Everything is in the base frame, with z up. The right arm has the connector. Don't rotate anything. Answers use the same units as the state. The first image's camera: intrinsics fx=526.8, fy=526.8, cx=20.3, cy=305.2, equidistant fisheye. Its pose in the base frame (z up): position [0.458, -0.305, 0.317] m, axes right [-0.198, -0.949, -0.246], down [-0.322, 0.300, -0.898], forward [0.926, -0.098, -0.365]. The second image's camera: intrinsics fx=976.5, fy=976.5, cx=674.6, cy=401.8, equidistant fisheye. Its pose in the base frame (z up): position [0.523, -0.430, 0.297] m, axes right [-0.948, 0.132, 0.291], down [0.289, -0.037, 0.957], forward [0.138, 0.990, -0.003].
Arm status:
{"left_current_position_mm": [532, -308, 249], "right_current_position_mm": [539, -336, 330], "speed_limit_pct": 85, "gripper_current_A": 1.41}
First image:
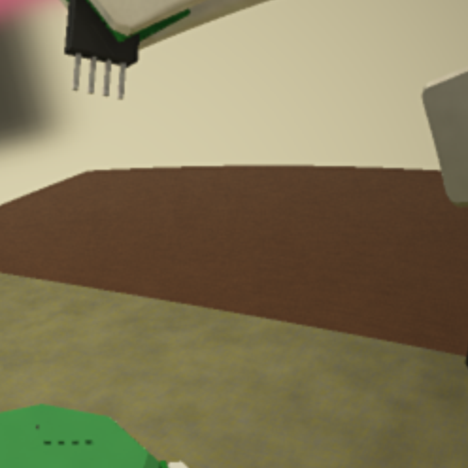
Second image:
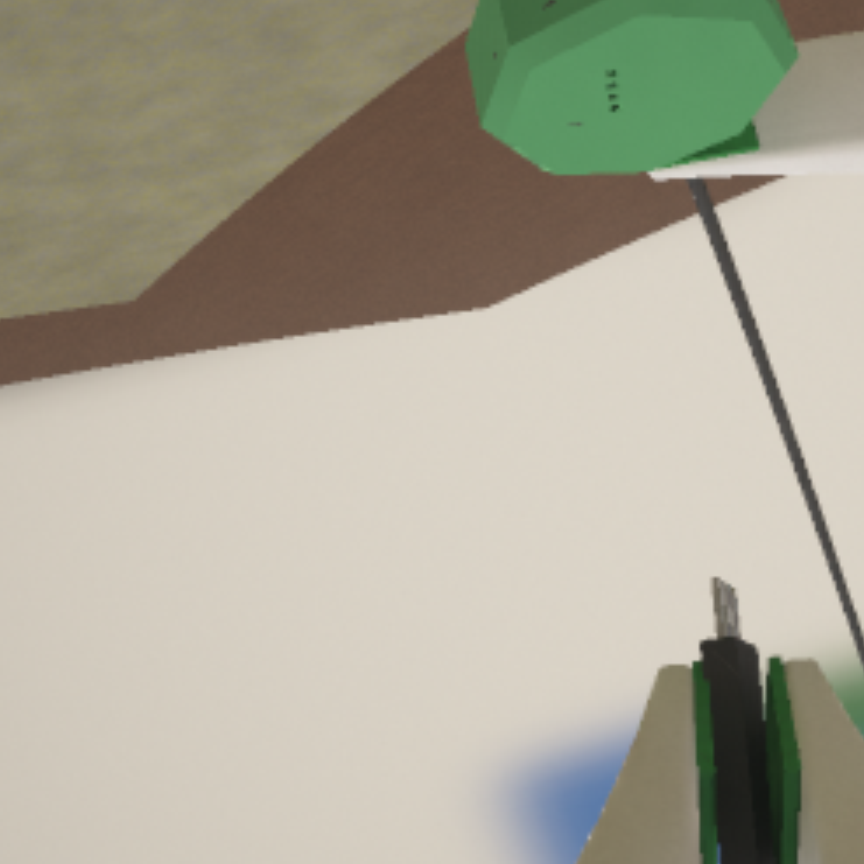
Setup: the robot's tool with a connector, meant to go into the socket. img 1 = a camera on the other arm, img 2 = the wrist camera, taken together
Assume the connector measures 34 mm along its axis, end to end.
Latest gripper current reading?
1.41 A
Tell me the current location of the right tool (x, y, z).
[539, -336, 330]
